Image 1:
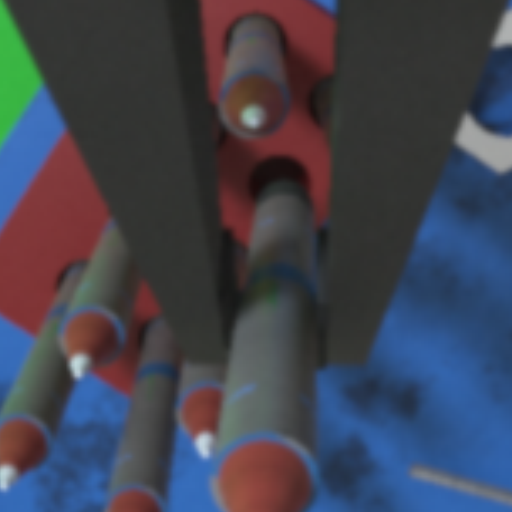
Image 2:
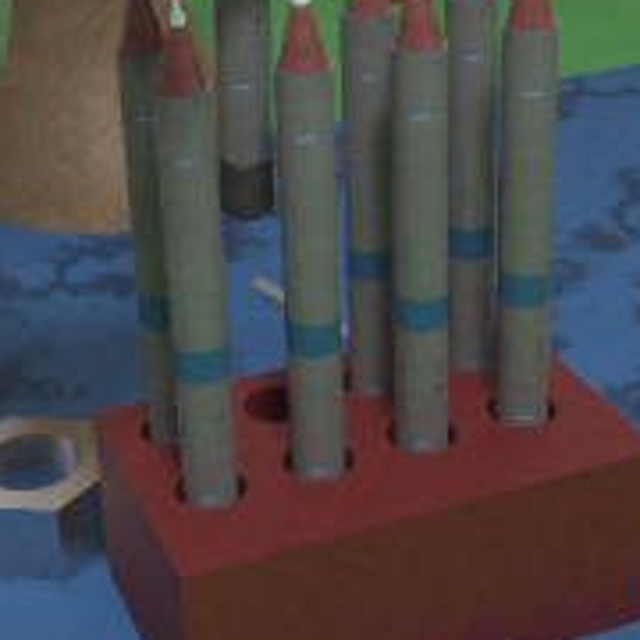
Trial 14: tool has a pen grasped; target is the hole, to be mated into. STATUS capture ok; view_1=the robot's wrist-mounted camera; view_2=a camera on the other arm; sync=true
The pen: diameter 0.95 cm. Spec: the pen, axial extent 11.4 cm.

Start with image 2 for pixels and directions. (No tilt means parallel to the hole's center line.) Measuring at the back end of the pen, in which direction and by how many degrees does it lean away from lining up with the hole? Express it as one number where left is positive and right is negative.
-2°

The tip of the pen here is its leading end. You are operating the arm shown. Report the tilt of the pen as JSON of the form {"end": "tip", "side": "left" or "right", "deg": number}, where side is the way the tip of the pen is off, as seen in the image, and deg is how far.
{"end": "tip", "side": "left", "deg": 2}

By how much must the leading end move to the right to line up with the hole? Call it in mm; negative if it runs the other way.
3.6

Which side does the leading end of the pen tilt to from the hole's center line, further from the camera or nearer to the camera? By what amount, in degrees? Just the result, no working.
Further, 1 deg

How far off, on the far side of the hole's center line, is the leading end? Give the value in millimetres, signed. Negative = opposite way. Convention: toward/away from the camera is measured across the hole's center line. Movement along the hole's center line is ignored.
-4.8

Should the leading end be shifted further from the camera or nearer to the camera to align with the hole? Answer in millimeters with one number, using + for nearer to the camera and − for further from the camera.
-4.8

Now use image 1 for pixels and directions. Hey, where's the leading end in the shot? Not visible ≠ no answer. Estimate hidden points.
(285, 207)

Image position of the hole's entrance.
(279, 185)

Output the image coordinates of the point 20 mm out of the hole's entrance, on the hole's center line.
(281, 209)

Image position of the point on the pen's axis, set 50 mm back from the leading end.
(278, 302)

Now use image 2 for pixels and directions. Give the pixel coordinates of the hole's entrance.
(276, 404)

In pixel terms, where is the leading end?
(246, 211)

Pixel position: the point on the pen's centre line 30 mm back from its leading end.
(243, 52)

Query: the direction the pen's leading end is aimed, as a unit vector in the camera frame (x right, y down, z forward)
[0.03, 0.90, 0.43]

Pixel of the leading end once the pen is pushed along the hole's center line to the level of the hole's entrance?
(258, 418)

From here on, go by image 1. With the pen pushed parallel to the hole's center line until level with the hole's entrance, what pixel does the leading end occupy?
(280, 155)

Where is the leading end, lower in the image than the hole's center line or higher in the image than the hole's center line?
Higher
